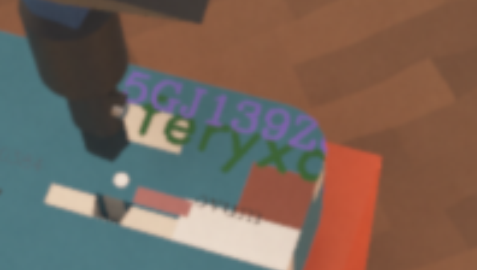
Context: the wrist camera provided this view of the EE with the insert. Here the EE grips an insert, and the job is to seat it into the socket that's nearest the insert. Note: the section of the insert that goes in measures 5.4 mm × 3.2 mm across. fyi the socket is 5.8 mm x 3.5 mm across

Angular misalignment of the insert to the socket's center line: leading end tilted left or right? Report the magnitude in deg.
0°

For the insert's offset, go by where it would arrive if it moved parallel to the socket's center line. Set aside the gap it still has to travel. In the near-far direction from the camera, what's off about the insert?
It's too near the camera.

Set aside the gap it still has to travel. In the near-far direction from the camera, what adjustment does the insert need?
Move it farther from the camera.

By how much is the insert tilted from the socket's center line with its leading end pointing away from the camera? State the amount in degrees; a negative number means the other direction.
-5

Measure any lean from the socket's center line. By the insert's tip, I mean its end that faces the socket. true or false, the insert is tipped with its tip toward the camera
true

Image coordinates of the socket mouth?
[110, 208]

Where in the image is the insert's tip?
[107, 152]

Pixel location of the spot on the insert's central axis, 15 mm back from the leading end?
[89, 86]

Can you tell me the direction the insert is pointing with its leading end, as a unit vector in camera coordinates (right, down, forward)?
[0.19, 0.41, 0.89]

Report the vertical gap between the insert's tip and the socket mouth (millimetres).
18.7

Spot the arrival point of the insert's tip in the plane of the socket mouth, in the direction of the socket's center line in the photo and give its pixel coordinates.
[123, 212]

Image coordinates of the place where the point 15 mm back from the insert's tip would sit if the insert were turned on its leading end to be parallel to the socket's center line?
[92, 95]
